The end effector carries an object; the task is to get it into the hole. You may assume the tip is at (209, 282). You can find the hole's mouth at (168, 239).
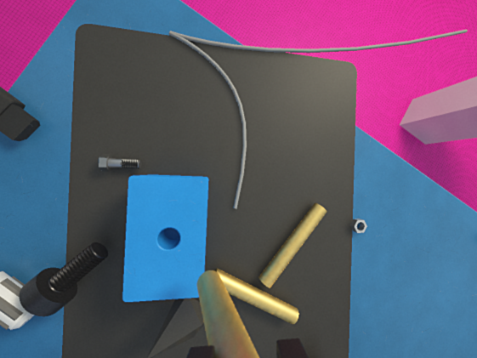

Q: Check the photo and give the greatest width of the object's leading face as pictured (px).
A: 27 px
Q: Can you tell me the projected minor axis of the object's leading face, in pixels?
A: 23 px
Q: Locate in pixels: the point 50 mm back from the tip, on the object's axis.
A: (228, 341)
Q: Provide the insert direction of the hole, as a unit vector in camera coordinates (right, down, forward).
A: [-0.19, 0.00, 0.98]
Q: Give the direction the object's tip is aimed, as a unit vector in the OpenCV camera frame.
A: [-0.32, 0.08, 0.94]
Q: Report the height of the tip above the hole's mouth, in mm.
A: 26.6 mm
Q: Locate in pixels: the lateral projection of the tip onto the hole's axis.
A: (159, 253)
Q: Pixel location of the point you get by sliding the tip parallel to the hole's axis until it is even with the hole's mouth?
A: (209, 263)
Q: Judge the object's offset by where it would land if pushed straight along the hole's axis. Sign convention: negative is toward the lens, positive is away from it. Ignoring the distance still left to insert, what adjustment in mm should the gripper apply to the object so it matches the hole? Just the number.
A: -11.8
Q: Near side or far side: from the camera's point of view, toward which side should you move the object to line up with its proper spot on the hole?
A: Near side
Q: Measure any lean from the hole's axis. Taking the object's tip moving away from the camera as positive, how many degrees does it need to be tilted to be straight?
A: -6°
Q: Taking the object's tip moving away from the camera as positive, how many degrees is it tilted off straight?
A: 6°
